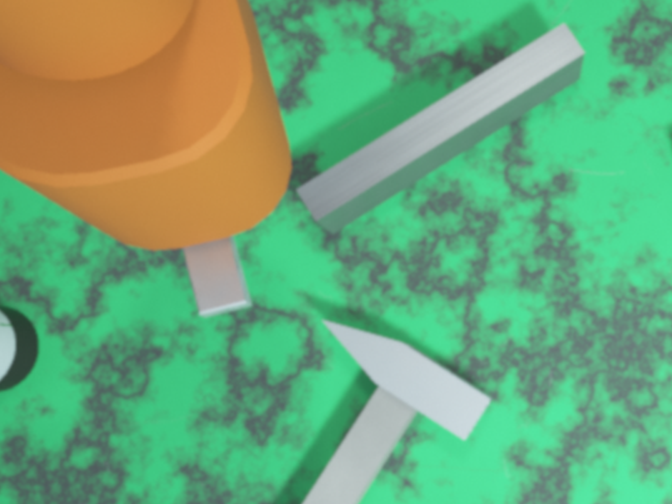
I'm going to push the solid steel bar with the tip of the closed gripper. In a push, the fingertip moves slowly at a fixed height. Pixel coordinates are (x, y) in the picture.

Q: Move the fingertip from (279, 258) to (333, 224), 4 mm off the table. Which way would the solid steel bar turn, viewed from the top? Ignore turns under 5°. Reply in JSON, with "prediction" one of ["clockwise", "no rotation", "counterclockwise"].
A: {"prediction": "no rotation"}
